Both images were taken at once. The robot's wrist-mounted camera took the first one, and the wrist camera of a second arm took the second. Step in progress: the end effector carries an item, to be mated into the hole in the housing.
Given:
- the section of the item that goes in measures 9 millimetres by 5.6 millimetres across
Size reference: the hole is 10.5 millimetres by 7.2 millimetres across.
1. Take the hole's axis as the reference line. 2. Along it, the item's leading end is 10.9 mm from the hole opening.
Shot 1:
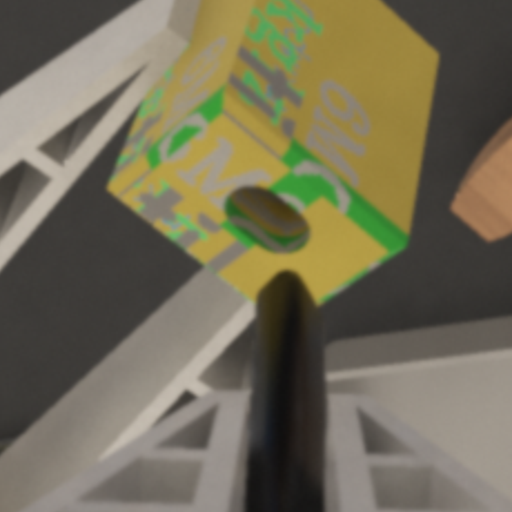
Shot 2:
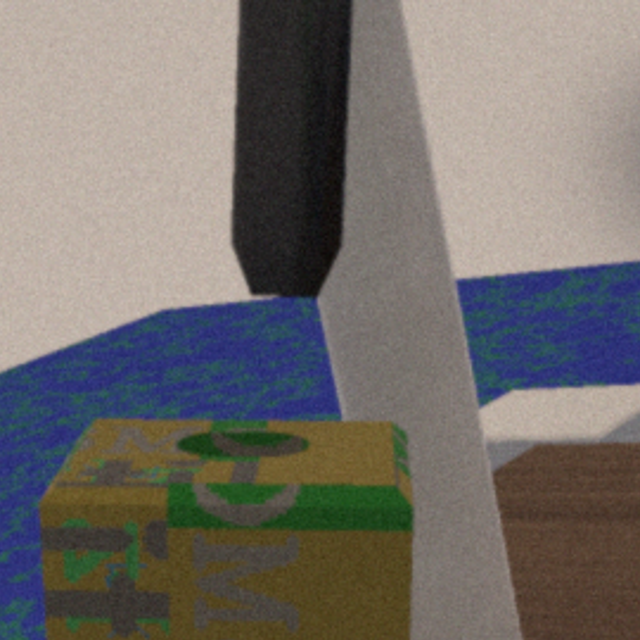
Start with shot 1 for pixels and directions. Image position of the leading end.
x=291, y=290

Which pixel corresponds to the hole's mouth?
x=267, y=220

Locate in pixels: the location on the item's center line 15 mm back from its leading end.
x=288, y=384

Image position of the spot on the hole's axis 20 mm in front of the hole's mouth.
x=231, y=349

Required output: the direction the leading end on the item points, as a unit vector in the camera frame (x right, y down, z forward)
[0.01, -0.57, 0.82]

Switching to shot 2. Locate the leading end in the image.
x=284, y=296

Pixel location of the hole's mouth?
x=243, y=444

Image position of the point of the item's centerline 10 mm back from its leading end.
x=289, y=164

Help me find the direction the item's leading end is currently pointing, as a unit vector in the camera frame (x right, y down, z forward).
[-0.03, 0.99, 0.16]

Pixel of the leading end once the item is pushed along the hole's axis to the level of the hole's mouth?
x=284, y=433

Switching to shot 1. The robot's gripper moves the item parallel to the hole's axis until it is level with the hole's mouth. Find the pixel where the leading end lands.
x=308, y=222

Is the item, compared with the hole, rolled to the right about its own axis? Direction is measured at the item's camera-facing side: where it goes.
yes

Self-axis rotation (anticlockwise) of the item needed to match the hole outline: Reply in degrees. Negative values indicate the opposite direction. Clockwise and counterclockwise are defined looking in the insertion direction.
22

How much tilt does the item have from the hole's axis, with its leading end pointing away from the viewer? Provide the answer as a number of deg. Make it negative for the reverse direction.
8

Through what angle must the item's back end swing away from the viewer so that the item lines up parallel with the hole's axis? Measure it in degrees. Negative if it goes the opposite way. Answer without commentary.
8

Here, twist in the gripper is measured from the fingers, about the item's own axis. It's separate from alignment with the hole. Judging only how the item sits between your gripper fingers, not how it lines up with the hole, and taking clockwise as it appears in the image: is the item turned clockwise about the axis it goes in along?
No

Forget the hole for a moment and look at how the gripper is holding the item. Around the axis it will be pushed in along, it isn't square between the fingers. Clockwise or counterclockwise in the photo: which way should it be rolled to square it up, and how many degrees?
clockwise, 26 degrees

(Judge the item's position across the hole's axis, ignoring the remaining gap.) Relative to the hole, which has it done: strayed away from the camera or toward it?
toward

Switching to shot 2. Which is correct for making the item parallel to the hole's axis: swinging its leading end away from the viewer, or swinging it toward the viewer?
away
